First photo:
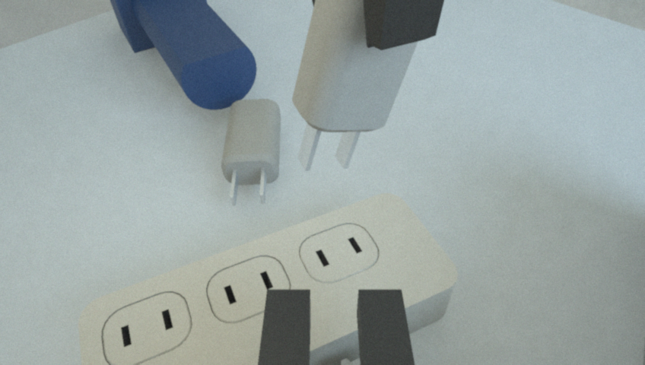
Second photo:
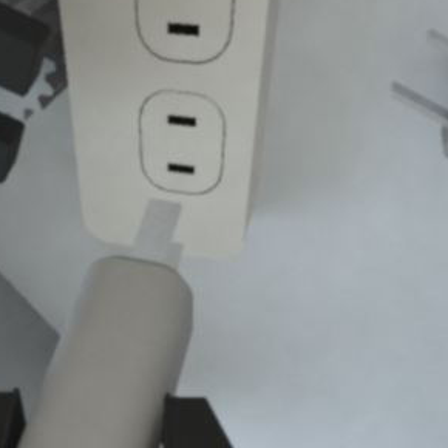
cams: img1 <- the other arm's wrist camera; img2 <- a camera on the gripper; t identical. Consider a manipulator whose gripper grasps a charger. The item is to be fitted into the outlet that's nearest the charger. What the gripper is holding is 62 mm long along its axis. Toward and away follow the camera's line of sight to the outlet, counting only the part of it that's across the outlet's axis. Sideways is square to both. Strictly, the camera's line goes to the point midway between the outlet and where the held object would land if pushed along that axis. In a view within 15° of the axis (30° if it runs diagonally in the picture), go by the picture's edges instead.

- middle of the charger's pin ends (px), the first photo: (322, 164)
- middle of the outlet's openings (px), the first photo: (338, 251)
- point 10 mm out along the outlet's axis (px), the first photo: (338, 234)
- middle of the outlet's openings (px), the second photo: (181, 145)
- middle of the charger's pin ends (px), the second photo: (167, 223)
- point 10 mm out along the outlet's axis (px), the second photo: (170, 164)
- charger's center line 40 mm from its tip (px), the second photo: (108, 404)
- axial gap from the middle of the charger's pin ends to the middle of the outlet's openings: 37.3 mm
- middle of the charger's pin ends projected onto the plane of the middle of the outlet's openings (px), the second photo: (208, 141)
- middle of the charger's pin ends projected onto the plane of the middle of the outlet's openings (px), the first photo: (325, 239)
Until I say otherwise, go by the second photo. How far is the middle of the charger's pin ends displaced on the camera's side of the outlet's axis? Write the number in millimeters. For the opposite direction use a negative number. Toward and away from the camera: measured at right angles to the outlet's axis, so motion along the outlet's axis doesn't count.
4.6
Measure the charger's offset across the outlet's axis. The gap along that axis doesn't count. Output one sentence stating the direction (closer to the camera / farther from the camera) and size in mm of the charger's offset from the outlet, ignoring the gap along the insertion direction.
The charger is 4.6 mm closer to the camera.
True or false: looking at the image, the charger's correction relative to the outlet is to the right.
False
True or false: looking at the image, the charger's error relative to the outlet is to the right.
True
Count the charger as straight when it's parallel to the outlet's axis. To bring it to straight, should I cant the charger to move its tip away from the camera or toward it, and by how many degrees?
Tip away from the camera, 16°
